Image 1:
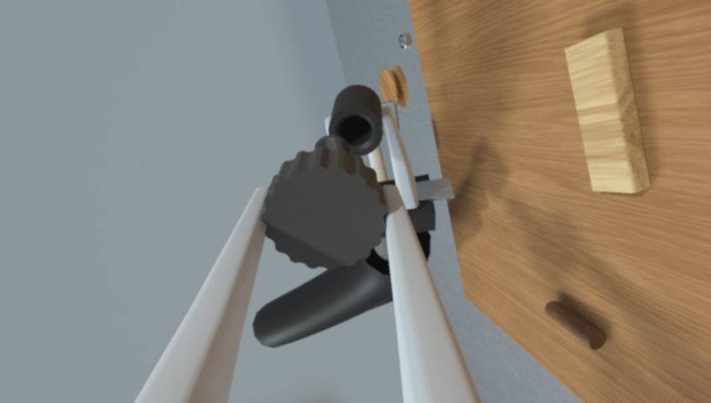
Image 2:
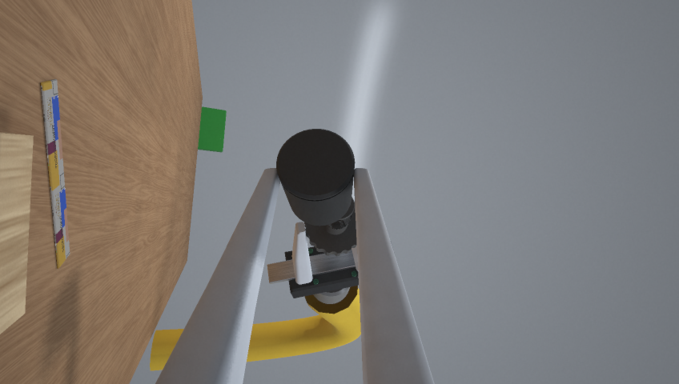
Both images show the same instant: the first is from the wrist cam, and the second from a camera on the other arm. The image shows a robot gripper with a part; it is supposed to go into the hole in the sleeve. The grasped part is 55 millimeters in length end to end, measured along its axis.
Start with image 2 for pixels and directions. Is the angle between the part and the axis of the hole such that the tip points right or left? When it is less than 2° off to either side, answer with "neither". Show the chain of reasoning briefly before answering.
Tip at x=339, y=204
50 mm back along its center line: x=334, y=225
If it were straight, that would be at x=339, y=230
The difference has a component of 4.8 px left
At about 1.55 px/mm, that's 4.8 / 1.55 = 3.1 mm
Its rear end leans asin(3.1 / 50) = 4° that way, so its tip points right
=> right
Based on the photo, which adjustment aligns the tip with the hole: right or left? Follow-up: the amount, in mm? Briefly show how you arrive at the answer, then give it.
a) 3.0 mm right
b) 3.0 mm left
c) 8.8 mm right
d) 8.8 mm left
Tip at x=339, y=204, hole at x=320, y=195
Gap along the axis ≈ 25.5 mm
Pushed straight in, it lands at x=339, y=185
Its miss has a component of 20.2 px right
Scale that way ≈ 2.3 px/mm
Offset = 20.2 / 2.3 = 8.8 mm
=> d
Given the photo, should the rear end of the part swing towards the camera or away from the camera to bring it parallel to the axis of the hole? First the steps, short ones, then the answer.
Tip at x=339, y=204
50 mm back along its center line: x=334, y=225
If it were straight, that would be at x=339, y=230
The difference has a component of 5.8 px away from the camera
At about 1.5 px/mm, that's 5.8 / 1.5 = 3.9 mm
Its rear end leans asin(3.9 / 50) = 4° that way, so its tip points towards the camera
=> towards
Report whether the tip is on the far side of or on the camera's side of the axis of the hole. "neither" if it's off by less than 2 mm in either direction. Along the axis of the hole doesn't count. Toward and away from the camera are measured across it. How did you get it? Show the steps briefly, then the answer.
Tip at x=339, y=204, hole at x=320, y=195
Gap along the axis ≈ 25.5 mm
Pushed straight in, it lands at x=339, y=185
Its miss has a component of 9.0 px away from the camera
Scale that way ≈ 2.13 px/mm
Offset = 9.0 / 2.13 = 4.2 mm
=> far side
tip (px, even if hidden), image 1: x=332, y=151
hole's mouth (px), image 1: x=355, y=132
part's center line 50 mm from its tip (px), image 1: x=325, y=214
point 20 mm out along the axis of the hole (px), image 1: x=353, y=151
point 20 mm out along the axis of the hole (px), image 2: x=322, y=210
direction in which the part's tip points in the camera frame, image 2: [0.07, -0.30, -0.95]
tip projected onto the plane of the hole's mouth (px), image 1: x=336, y=126
